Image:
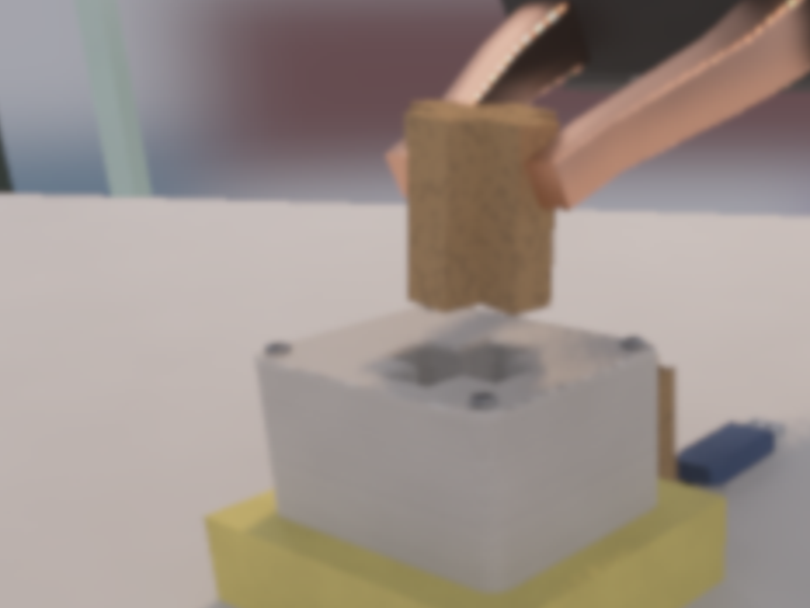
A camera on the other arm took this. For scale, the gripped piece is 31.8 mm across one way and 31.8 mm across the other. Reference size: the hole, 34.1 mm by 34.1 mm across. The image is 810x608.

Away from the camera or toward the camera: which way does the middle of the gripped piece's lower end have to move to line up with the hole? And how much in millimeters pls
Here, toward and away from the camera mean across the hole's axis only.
Unclear from this view: probably between 9 mm toward and 2 mm away. I'd look again from closer, or from another side.
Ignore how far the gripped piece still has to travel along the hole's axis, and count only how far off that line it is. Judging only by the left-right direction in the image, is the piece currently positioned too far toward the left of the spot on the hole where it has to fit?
No
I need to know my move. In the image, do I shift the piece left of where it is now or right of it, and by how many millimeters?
Left of it, 5 mm
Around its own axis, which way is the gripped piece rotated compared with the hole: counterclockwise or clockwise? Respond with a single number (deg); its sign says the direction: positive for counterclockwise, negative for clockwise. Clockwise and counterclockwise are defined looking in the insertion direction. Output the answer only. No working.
-2
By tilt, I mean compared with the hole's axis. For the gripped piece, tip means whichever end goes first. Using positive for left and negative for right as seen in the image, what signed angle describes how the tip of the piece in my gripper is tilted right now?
5°
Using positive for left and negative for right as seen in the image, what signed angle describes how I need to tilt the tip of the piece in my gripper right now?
-5°
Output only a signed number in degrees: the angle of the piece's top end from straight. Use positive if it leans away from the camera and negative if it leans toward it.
-3
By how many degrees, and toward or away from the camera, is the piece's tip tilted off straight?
3 degrees, away from the camera.
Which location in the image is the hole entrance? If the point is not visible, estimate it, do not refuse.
(460, 360)
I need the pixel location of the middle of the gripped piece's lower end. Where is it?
(480, 294)
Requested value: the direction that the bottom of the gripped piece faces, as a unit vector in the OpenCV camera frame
[-0.08, 0.90, 0.43]
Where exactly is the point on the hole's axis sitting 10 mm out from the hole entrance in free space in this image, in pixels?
(457, 316)
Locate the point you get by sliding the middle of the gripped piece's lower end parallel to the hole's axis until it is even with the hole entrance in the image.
(484, 354)
